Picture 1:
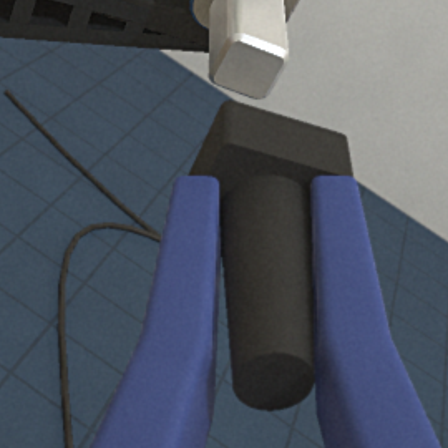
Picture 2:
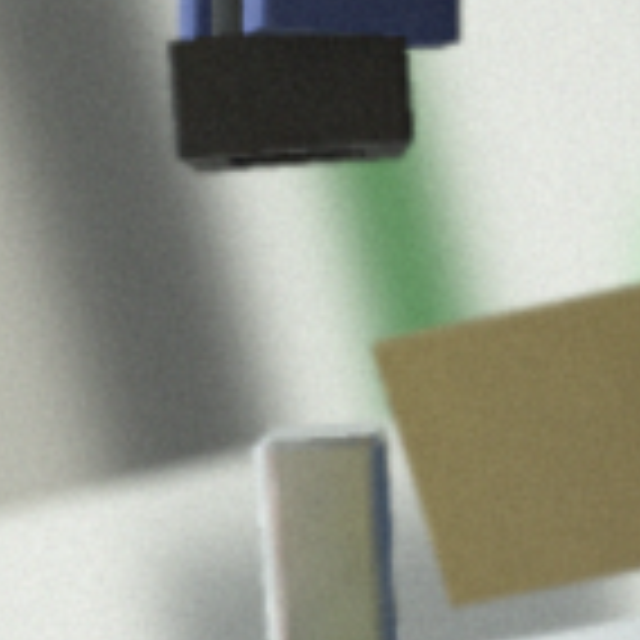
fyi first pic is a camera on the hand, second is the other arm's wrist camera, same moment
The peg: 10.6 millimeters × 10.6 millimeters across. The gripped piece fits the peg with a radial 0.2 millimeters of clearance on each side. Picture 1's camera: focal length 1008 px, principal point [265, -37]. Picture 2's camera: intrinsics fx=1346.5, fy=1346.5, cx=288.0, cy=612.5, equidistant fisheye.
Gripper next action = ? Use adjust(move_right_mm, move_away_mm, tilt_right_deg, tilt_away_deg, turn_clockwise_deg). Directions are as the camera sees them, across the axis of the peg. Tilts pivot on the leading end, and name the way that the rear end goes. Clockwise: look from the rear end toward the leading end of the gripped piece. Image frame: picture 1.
adjust(-1.5, -0.2, 0, 0, 4)

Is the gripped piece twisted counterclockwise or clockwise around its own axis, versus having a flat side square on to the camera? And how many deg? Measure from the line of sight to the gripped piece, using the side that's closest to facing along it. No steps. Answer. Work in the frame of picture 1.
24° clockwise

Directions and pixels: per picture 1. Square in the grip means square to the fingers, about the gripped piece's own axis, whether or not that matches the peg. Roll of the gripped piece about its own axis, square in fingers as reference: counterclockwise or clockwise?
clockwise
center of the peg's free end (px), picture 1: [248, 70]
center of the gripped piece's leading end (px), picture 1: [262, 165]
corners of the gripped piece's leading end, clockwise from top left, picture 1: [224, 96], [350, 134], [298, 229], [177, 195]
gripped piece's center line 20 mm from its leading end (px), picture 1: [268, 275]
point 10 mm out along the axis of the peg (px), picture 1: [250, 109]
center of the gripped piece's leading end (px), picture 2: [297, 158]
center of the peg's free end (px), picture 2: [322, 430]
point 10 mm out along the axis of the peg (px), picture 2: [313, 308]
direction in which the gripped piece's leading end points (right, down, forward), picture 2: [0.07, 0.96, 0.25]
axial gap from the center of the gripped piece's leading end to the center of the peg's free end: 22.4 mm
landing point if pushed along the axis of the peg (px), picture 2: [317, 428]
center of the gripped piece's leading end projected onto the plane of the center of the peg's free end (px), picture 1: [258, 70]
